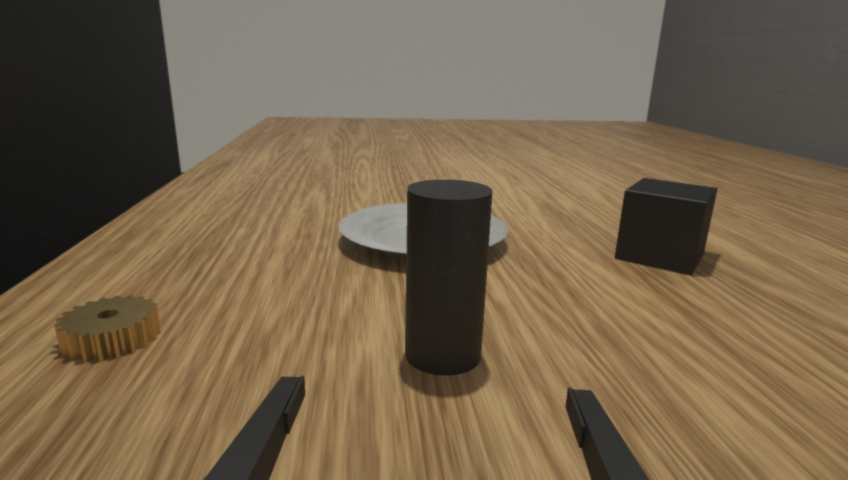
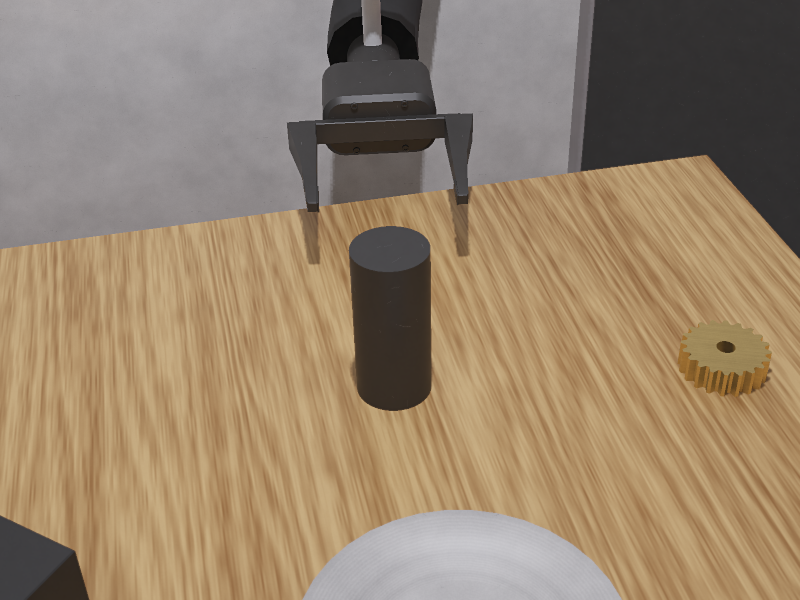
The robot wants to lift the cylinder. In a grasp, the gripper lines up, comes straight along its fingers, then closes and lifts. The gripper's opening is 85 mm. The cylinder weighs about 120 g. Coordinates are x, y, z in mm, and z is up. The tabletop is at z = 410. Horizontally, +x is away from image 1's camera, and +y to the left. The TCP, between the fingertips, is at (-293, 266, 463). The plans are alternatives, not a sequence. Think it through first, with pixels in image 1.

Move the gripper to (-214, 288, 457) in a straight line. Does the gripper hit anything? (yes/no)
Path of the gripper's tip: (434, 390) to (385, 299)
Height above the table: 53 mm to 47 mm
Nothing is in the way.
Answer: no

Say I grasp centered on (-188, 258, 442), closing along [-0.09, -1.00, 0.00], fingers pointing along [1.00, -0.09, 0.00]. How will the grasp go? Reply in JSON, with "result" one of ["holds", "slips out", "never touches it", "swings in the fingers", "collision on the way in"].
Open fingertips: (367, 299) and (528, 309)
Their height above the table: 32 mm
Way in: clear.
The fingers overlap it by 18 mm from their tips.
Width at the pads: 40 mm
Once gripped, the pads press on it about 10° from head-on.
Weight: about 120 g
Center of mass: (446, 275)
The pads can hold that.
Answer: {"result": "holds"}

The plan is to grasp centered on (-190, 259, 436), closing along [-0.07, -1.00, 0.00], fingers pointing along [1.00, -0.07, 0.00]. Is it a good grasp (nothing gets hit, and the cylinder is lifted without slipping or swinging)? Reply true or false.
Open fingertips: (362, 311) and (524, 320)
Their height above the table: 26 mm
Way in: clear.
The fingers overlap it by 16 mm from their tips.
Width at the pads: 39 mm
Once gripped, the pads press on it about 15° from head-on.
Weight: about 120 g
Center of mass: (446, 275)
The pads can hold that.
Answer: true

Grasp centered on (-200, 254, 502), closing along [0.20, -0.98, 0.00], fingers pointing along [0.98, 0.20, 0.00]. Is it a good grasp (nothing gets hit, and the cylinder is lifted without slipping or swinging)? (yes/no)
Open fingertips: (368, 202) and (544, 197)
Their height above the table: 92 mm
Way in: clear.
The fingers overlap it by 5 mm from their tips.
They meet a corner or a slope.
That's too steep for friction to hold.
Answer: no

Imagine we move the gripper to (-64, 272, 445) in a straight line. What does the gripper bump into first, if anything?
Path of the gripper's tip: (434, 390) to (420, 226)
Height above the table: 53 mm to 35 mm
After 183 mm, the body of the gripper hits the cylinder at (444, 321).
Answer: The cylinder
